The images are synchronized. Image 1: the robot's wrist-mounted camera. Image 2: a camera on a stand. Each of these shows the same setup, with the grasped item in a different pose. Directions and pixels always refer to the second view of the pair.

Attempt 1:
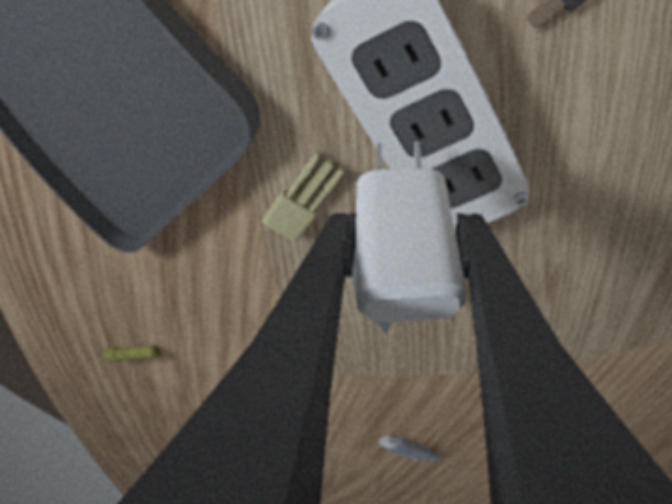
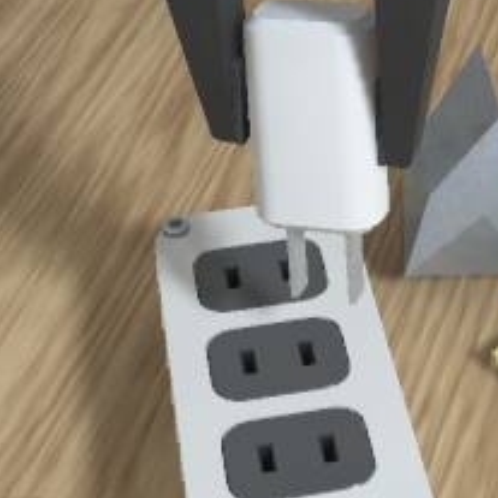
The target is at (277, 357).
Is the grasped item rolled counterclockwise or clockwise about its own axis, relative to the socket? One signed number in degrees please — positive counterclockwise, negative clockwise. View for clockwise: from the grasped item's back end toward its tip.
-27.6

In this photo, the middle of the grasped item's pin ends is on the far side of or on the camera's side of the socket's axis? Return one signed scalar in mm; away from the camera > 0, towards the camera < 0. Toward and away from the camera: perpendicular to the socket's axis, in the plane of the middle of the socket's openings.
-5.8

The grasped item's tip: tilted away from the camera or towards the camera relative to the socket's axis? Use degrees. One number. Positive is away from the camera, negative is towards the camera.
-10.6
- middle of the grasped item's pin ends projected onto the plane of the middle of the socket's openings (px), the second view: (332, 371)

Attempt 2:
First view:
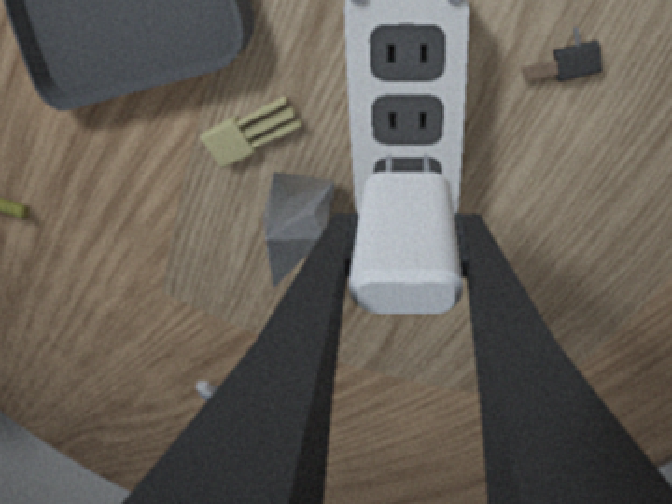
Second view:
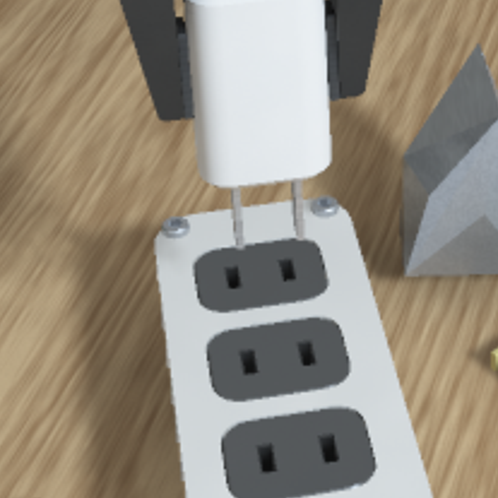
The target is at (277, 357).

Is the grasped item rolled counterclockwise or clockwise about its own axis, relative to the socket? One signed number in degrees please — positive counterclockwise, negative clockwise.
0.0

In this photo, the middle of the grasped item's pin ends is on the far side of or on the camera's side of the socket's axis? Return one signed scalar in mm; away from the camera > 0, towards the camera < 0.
-0.4

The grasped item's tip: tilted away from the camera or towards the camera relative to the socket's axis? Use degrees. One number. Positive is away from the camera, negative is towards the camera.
-0.3
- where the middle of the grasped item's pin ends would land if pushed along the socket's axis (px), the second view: (277, 358)

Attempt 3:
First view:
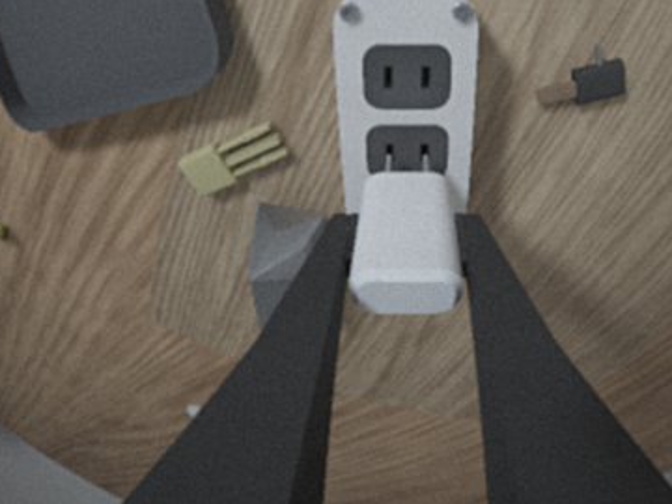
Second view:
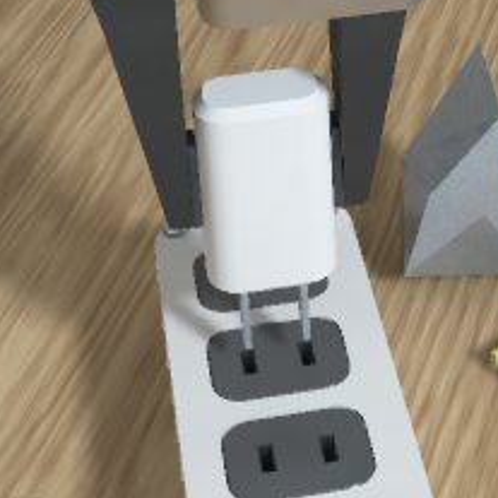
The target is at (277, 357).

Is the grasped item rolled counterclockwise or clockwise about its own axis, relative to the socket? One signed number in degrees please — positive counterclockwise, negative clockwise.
0.0

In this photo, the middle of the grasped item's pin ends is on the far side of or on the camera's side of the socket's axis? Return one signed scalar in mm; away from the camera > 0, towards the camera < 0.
0.0

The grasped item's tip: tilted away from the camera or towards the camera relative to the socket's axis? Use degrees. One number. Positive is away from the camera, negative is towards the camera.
0.0
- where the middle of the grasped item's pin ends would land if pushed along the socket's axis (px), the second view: (277, 357)

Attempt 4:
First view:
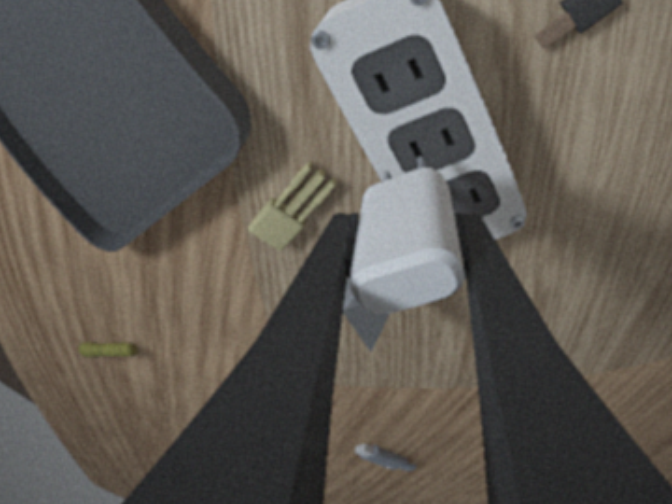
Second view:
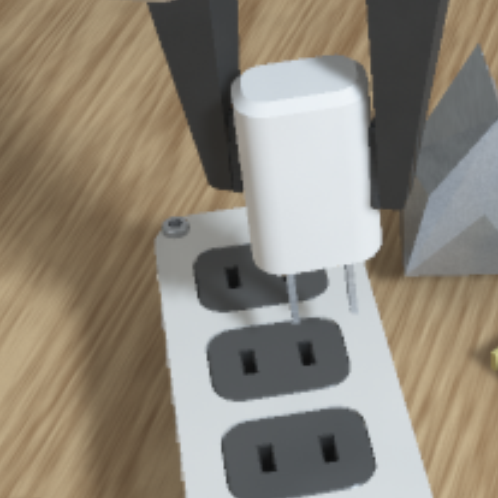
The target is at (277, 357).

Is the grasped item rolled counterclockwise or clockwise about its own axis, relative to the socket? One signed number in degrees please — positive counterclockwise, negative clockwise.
-1.7

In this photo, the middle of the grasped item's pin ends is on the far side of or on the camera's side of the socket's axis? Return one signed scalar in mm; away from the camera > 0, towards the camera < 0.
1.8

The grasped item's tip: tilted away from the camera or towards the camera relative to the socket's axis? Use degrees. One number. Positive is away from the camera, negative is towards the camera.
5.6
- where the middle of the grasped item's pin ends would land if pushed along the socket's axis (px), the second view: (325, 348)
